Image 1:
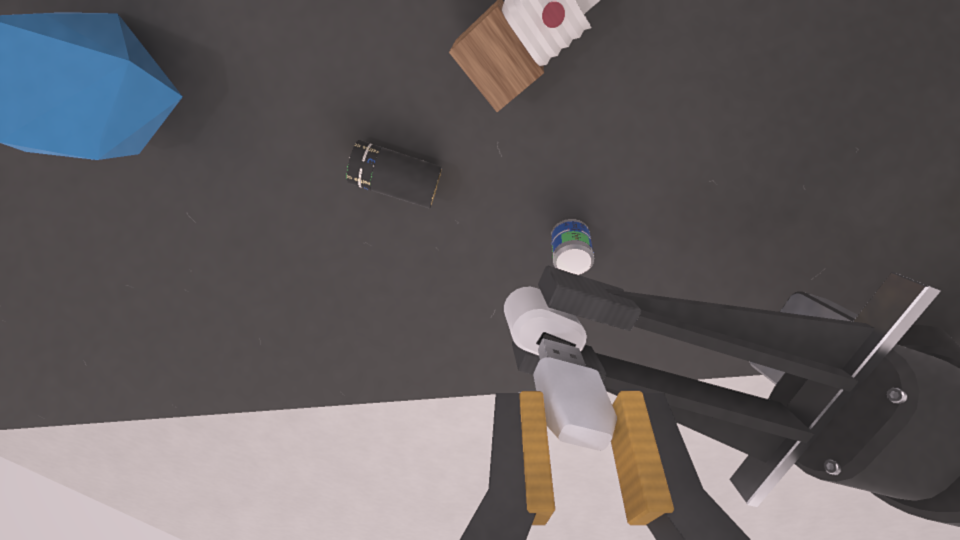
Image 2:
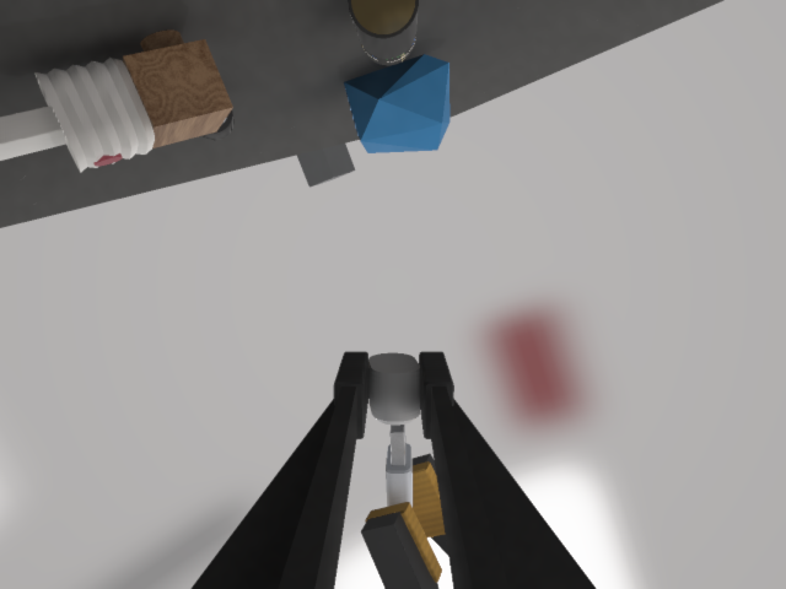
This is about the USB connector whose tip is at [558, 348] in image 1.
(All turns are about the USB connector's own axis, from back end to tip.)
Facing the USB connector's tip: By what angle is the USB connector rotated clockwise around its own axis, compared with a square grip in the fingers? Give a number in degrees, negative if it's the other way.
-17
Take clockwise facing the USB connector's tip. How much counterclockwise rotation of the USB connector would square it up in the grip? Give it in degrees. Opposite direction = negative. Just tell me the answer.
-17
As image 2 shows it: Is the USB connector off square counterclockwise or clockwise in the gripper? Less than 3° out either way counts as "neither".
counterclockwise
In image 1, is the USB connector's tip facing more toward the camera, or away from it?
away
